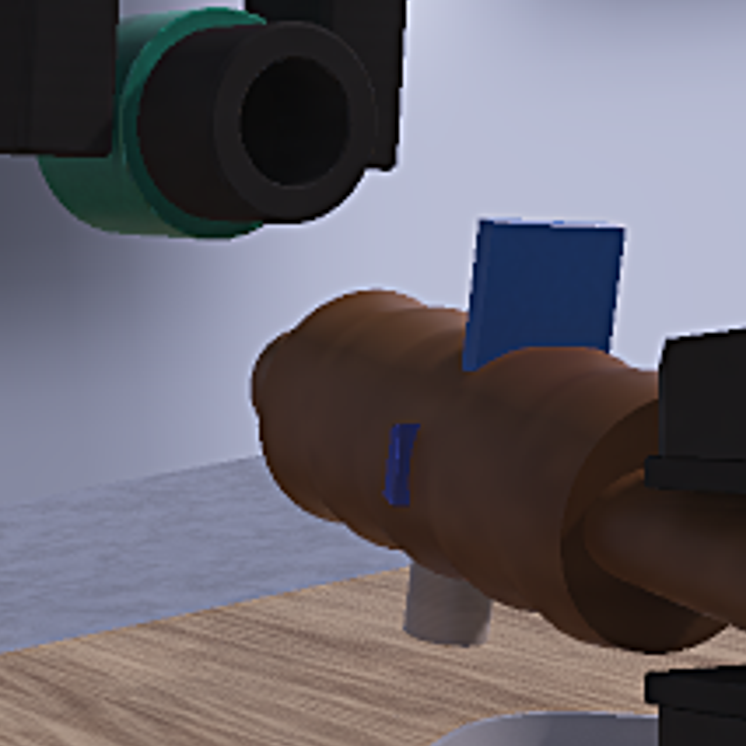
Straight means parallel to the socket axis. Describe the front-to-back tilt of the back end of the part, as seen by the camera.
Leaning toward the camera
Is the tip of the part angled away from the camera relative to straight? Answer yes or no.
yes
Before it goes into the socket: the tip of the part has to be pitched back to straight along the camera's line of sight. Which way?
Toward the lens
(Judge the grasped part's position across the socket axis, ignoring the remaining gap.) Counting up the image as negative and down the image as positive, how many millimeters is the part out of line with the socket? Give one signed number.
+18.7 mm
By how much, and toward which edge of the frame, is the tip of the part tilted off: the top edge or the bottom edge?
5.9° toward the top edge
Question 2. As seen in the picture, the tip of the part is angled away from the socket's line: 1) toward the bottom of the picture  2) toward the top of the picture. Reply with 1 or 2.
2
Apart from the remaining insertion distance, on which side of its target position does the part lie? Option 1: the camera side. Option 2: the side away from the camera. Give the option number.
1
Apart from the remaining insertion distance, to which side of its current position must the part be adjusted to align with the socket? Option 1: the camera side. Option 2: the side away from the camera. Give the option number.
2
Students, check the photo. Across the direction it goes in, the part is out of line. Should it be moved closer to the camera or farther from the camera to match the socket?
Farther
